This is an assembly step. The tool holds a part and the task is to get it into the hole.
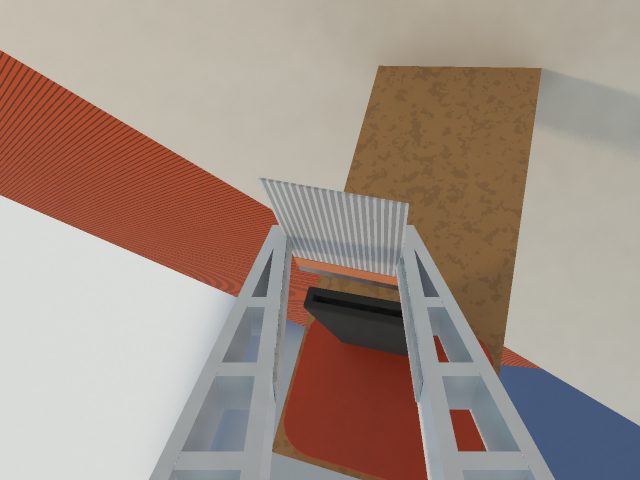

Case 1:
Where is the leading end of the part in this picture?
(348, 279)
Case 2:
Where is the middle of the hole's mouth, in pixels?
(357, 306)
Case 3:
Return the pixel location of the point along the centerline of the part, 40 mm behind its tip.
(335, 210)
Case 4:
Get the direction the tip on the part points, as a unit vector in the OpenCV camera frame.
[0.09, 0.38, 0.92]
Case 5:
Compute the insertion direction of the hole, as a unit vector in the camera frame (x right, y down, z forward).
[0.26, 0.41, 0.87]
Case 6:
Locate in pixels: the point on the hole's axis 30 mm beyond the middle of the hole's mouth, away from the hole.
(327, 266)
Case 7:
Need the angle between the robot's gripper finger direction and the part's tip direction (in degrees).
62°
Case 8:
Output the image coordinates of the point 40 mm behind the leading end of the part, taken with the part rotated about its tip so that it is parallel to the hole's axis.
(297, 204)
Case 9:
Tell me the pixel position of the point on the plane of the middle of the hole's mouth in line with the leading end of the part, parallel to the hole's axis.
(359, 294)
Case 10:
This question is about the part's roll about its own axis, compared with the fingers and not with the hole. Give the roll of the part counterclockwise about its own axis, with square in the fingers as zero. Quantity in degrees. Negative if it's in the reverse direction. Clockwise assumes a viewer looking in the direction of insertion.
-14
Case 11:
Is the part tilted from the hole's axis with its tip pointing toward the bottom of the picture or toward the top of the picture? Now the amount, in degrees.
up, 3°
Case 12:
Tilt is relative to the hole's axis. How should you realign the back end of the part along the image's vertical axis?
Tilt it up
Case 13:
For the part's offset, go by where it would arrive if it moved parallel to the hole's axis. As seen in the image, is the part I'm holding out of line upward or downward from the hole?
upward
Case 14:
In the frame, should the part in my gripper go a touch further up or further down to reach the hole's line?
down
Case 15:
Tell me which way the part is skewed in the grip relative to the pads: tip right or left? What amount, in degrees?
right, 5°
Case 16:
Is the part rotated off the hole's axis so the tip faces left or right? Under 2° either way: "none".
left
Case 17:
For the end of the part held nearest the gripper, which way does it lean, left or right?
right
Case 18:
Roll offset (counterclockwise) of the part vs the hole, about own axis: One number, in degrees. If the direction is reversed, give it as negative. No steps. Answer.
1
